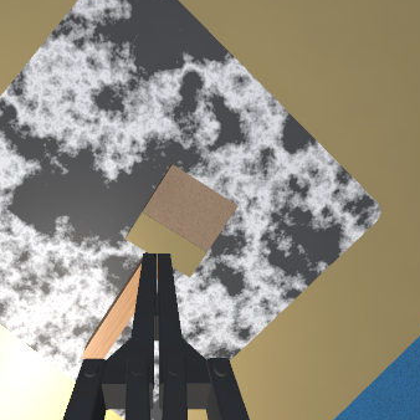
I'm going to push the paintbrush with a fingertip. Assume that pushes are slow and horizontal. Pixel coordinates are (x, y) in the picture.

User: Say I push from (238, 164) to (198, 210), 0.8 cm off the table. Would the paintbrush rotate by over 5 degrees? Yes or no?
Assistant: No
